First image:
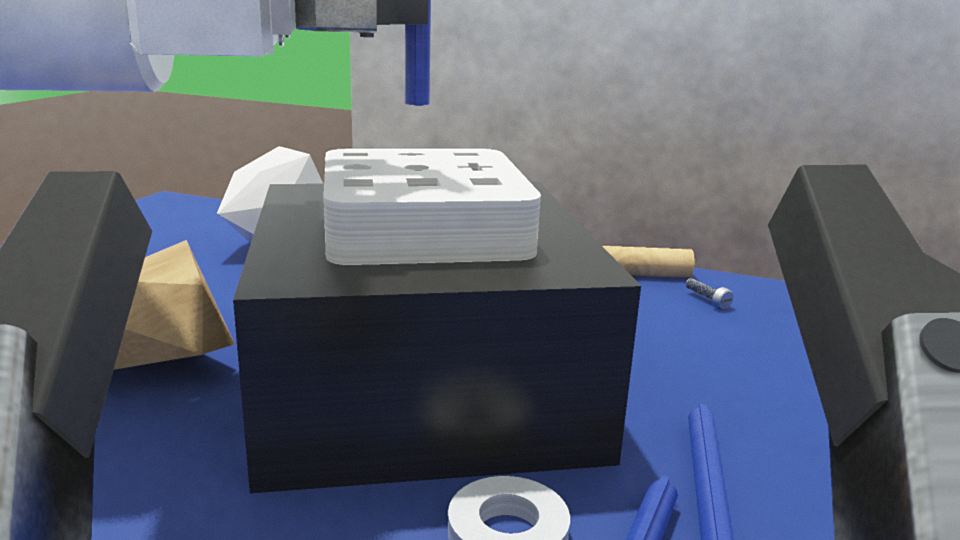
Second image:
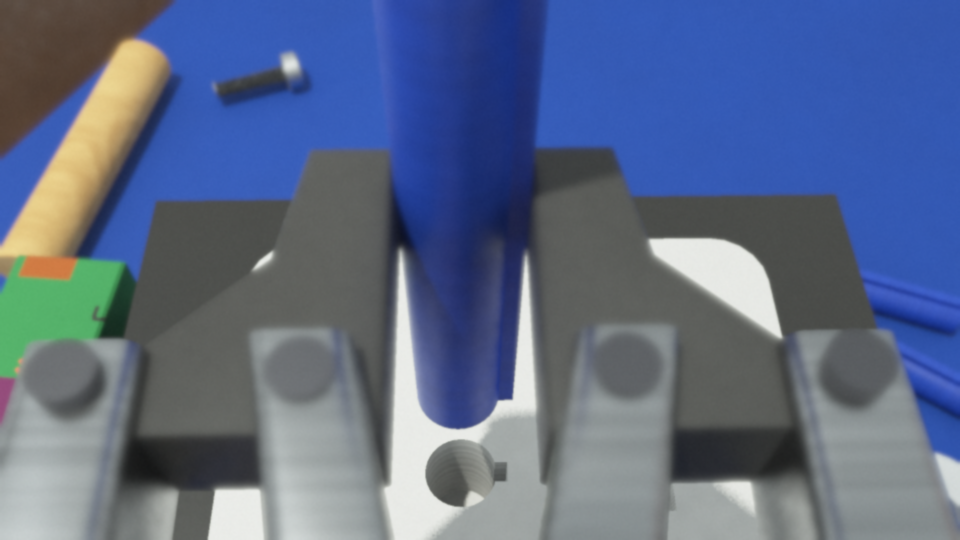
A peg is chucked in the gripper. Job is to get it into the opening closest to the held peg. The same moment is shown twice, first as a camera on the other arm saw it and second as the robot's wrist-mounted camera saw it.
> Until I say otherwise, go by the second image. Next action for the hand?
It's lined up and straight, so push it straight in.
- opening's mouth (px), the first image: (416, 167)
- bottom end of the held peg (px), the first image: (417, 103)
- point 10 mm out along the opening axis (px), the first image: (417, 141)
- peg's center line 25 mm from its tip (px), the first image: (417, 33)
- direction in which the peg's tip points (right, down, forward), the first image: [-0.03, 0.93, 0.36]
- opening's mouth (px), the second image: (460, 472)
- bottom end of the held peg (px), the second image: (458, 391)
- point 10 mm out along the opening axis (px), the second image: (460, 442)
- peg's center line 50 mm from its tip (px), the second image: (449, 59)
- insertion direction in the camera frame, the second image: [-0.01, 0.56, 0.83]
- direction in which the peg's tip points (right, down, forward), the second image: [-0.01, 0.56, 0.83]
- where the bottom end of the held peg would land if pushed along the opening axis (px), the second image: (460, 472)
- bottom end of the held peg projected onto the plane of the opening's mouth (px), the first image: (416, 167)
